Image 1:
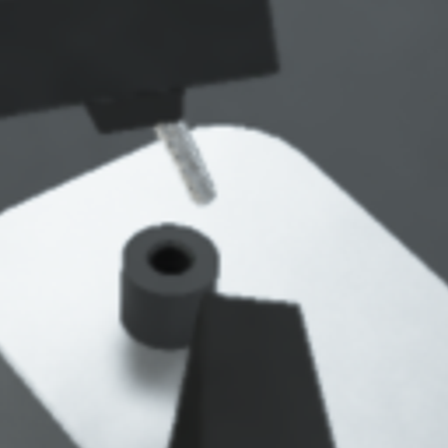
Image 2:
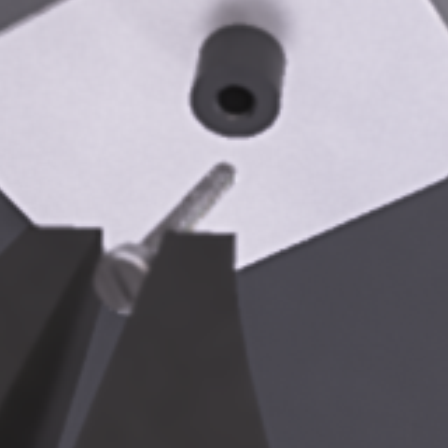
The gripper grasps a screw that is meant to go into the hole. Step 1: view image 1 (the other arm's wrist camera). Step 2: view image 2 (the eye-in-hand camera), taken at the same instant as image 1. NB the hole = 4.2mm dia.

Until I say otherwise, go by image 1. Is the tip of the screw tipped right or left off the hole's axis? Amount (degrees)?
Right, 16.7°
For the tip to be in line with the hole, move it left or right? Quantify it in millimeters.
Left, 3.0 mm
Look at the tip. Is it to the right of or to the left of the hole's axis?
Right
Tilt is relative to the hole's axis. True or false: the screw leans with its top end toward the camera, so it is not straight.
True
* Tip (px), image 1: (203, 195)
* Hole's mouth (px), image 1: (170, 258)
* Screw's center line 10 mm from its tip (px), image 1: (177, 139)
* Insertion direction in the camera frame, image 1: [-0.02, 0.65, 0.76]
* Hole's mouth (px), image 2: (234, 102)
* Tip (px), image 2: (225, 173)
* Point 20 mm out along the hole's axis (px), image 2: (213, 222)
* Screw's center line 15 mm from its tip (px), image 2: (174, 228)
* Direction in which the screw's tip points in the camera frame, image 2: [0.19, -0.23, 0.96]
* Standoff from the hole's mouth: 9.0 mm
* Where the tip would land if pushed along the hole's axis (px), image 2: (234, 123)
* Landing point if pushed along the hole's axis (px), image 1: (199, 258)
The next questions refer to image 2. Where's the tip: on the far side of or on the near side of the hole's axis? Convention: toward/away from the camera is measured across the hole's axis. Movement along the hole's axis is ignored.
Far side
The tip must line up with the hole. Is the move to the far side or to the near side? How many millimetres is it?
Near side, 2.9 mm
